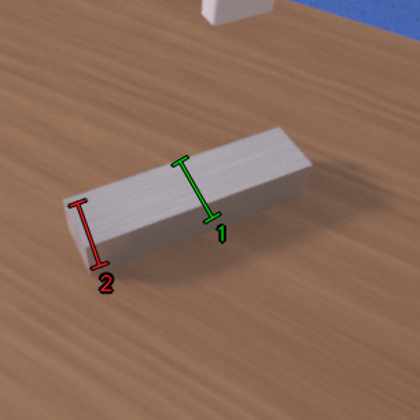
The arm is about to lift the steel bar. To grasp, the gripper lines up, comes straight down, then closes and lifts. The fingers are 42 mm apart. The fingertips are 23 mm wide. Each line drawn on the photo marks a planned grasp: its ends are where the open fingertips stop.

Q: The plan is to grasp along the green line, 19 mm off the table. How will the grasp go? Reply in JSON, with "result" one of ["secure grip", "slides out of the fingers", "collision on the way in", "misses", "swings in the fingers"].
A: {"result": "secure grip"}
